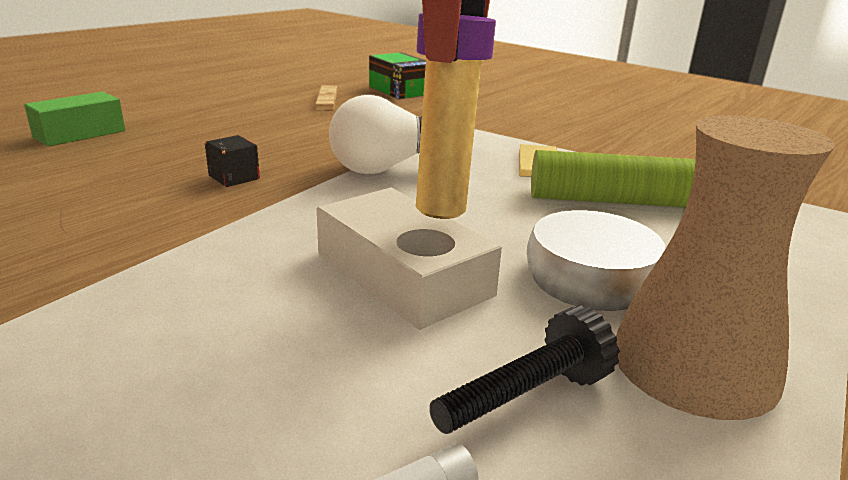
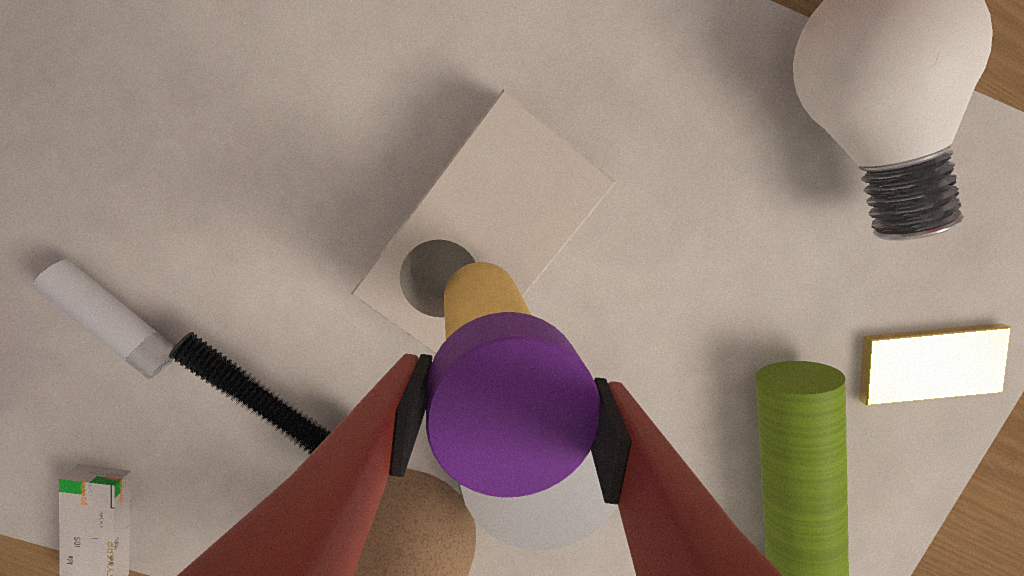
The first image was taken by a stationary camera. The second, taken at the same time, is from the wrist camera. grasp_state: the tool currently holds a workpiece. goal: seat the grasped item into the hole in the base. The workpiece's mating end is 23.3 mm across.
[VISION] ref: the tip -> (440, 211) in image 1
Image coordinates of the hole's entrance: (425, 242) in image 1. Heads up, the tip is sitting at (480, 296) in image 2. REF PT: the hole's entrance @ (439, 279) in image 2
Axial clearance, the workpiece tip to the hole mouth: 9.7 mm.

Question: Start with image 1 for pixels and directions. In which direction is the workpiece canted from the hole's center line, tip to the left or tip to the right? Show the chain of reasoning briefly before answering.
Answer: Tip at (440, 211)
50 mm back along its center line: (450, 102)
If it were straight, that would be at (446, 104)
The difference has a component of 3.5 px to the right
At about 2.34 px/mm, that's 3.5 / 2.34 = 1.5 mm
Its tail end leans asin(1.5 / 50) = 2° that way, so its tip points to the left
Final answer: Left
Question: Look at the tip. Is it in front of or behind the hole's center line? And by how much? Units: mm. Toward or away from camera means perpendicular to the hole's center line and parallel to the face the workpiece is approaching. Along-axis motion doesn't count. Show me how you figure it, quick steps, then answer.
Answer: Image 1: tip at (440, 211), hole at (425, 242)
Image 2: tip at (480, 296), hole at (439, 279)
Let g be the gap along the axis, d the offset away from image 1's camera, and s the offset to the right in image 1
s ≈ 6.0 mm
In image 1 it looks 14.4 mm out along the axis: 0.89 g + 0.46 d - 0.01 s = 14.4
In image 2 it looks 14.0 mm across the axis (right is positive): 0.84 d + 0.54 s = 14.0
Solving: g = 9.6 mm, d = 12.8 mm
Final answer: Behind, 12.8 mm
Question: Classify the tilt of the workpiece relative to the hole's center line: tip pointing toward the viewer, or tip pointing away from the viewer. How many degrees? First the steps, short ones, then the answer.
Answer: If it were straight, the workpiece would be seen about 65° from end-on
It's seen about 70° from end-on
Its tail end leans 70 - 65 = 5° away from the viewer, so its tip points toward the viewer
Final answer: Toward, 5°
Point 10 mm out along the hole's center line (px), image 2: (437, 286)
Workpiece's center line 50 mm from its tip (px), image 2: (496, 351)
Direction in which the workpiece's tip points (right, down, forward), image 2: [-0.13, -0.25, 0.96]
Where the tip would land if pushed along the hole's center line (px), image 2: (480, 289)
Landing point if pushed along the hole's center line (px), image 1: (439, 230)
